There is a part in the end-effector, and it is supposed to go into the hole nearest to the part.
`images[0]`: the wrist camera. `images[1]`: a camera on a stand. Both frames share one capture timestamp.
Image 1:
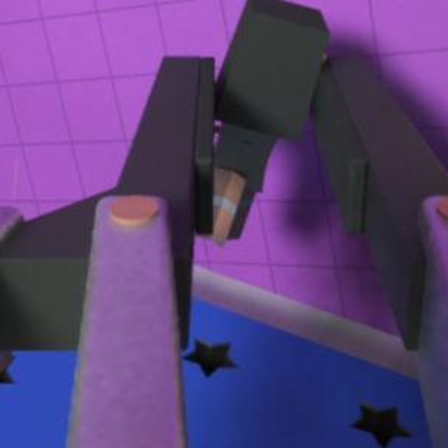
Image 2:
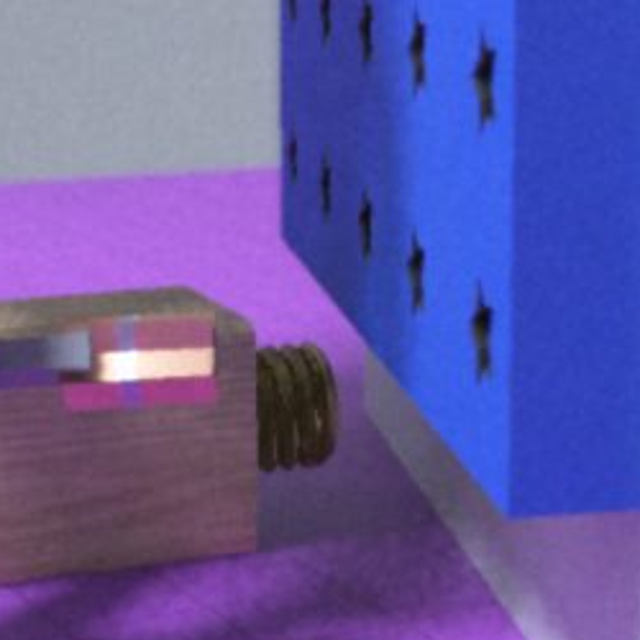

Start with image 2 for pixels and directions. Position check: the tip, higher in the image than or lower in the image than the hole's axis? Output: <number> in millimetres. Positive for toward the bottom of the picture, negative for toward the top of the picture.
7.0

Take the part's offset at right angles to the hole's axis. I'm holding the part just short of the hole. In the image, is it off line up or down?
down

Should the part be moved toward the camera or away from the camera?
away from the camera

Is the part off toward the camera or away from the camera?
toward the camera

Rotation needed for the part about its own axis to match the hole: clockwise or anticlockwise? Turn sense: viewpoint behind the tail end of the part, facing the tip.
clockwise

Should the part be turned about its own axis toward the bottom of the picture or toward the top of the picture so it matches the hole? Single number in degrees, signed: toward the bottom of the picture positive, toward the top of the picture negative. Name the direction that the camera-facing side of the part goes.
24

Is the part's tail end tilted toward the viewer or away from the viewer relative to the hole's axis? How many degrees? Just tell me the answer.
10° away

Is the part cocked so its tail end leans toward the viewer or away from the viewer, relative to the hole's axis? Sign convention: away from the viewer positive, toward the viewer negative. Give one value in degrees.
10

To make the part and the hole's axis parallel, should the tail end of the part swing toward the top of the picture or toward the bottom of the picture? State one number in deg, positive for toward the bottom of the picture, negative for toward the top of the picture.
-1
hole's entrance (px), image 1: (210, 356)
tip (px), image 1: (214, 233)
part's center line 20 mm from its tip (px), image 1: (247, 134)
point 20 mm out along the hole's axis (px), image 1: (223, 258)
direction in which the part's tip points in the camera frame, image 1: [-0.27, 0.90, 0.35]
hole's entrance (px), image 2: (416, 273)
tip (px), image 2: (215, 353)
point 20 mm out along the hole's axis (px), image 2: (210, 280)
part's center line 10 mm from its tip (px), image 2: (106, 359)
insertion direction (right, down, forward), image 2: [0.94, -0.03, 0.34]
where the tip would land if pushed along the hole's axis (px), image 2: (424, 344)
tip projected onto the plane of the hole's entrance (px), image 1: (203, 327)

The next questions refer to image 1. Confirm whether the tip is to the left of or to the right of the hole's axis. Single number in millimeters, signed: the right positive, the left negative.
-2.0

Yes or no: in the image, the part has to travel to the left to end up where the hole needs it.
No
